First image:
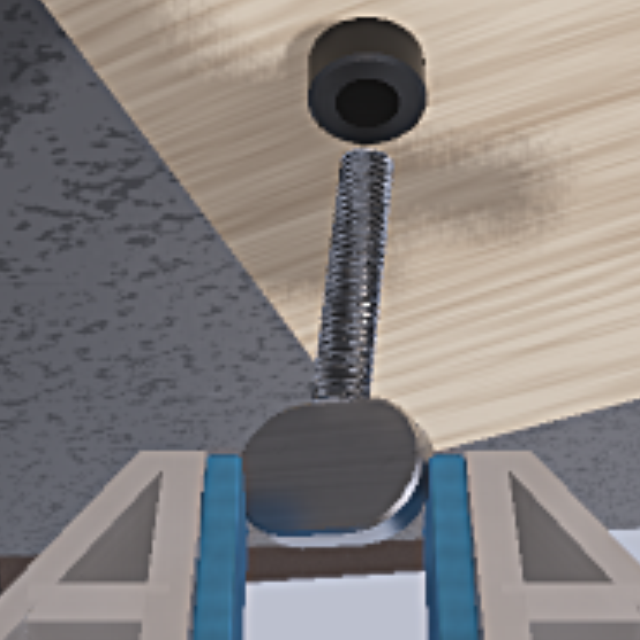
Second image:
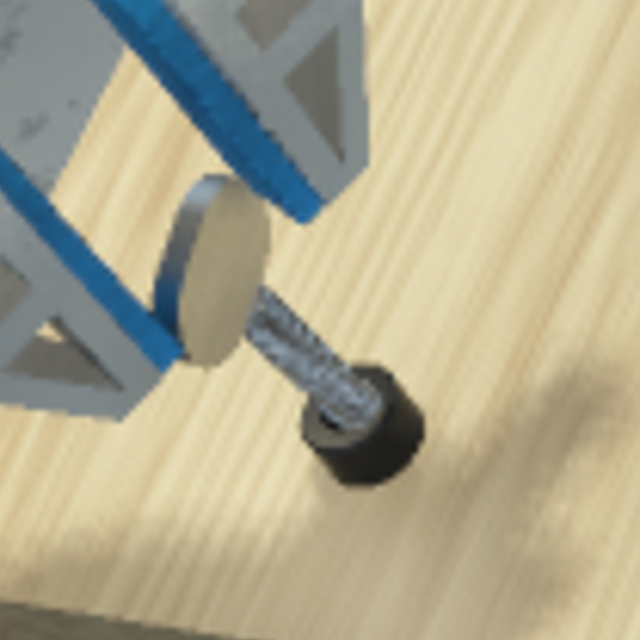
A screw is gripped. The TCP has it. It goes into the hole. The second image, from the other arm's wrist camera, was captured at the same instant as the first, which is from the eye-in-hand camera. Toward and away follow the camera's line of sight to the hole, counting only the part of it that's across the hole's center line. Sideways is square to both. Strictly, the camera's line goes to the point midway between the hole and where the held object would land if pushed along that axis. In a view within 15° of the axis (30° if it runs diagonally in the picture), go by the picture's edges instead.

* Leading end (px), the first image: (367, 161)
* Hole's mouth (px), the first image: (367, 103)
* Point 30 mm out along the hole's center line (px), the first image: (376, 434)
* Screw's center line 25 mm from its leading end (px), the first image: (331, 477)
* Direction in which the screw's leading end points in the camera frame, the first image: [0.10, -0.93, 0.34]
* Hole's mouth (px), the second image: (345, 405)
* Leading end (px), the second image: (356, 406)
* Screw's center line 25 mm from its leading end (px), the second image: (208, 268)
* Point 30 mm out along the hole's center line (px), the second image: (138, 158)
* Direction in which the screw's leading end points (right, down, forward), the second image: [0.28, 0.23, 0.93]
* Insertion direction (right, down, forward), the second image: [0.36, 0.44, 0.82]
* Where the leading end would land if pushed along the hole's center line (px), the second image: (371, 425)
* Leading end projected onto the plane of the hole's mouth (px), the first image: (366, 139)
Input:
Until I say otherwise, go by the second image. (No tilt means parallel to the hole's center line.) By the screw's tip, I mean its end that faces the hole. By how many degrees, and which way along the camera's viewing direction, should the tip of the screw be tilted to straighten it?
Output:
14° toward the camera
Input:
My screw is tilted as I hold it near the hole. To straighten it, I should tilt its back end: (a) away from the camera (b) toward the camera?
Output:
a
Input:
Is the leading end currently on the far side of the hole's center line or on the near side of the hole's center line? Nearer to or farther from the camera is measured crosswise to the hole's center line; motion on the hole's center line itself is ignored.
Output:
Near side
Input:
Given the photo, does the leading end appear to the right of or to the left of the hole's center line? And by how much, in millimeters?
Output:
Right, 1 mm
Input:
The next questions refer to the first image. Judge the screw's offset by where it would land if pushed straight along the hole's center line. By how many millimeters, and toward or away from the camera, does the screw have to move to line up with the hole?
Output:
4 mm toward the camera.
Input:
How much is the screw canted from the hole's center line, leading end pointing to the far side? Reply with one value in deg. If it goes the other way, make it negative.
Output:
-13
